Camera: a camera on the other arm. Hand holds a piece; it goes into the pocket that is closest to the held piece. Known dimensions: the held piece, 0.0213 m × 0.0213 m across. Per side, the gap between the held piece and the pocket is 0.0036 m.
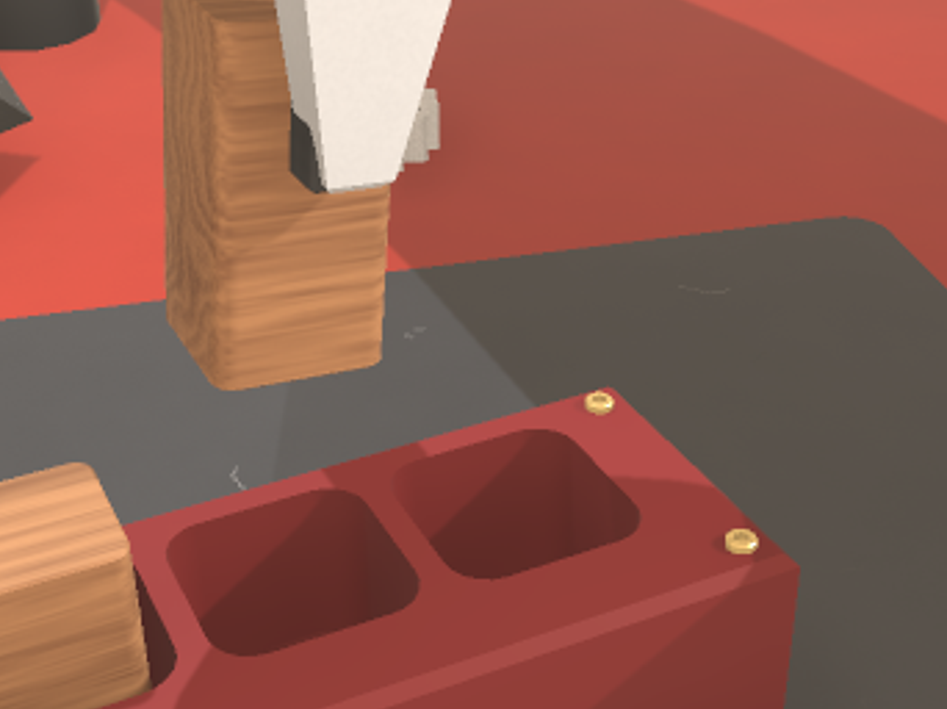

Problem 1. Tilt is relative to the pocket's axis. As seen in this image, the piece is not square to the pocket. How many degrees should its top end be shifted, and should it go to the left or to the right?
5.5 degrees, to the left

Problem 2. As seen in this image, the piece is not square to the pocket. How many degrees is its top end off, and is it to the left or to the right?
5.5 degrees, to the right

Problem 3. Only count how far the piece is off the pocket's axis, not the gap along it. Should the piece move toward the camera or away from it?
toward

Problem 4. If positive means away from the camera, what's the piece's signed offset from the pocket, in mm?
+2.7 mm

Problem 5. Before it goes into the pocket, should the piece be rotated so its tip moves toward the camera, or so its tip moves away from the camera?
It should be rotated so its tip moves away from the camera.

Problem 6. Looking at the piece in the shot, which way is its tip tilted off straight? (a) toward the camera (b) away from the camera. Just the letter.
a

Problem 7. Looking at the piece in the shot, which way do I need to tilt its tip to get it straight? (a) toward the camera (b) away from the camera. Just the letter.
b
